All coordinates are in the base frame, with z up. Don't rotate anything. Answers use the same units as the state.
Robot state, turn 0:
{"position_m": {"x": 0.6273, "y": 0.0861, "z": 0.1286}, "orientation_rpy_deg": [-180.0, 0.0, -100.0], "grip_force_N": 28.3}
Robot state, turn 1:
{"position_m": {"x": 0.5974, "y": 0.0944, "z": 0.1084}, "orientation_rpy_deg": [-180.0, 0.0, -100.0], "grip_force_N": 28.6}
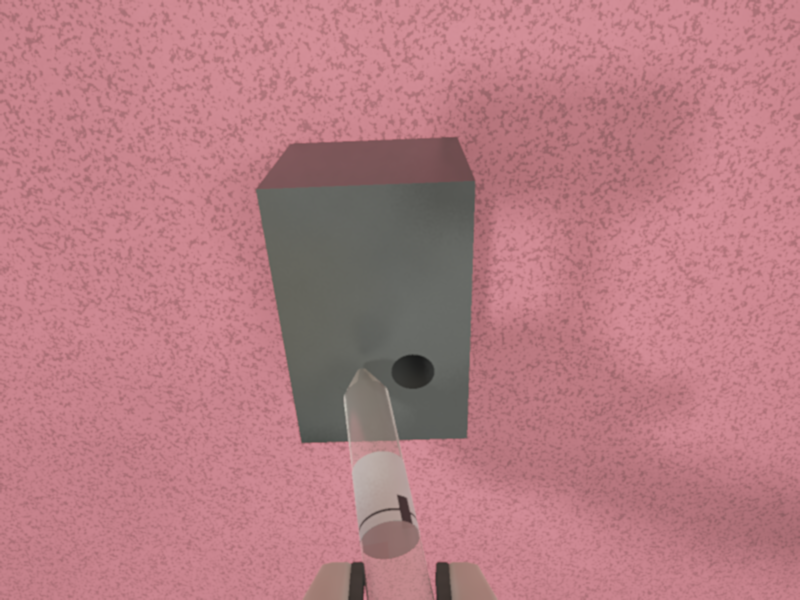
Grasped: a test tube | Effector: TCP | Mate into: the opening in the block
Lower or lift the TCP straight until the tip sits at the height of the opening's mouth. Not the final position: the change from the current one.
{"x": 0.0000, "y": 0.0000, "z": -0.0050}

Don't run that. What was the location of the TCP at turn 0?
{"x": 0.6273, "y": 0.0861, "z": 0.1286}

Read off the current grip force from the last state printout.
28.6 N
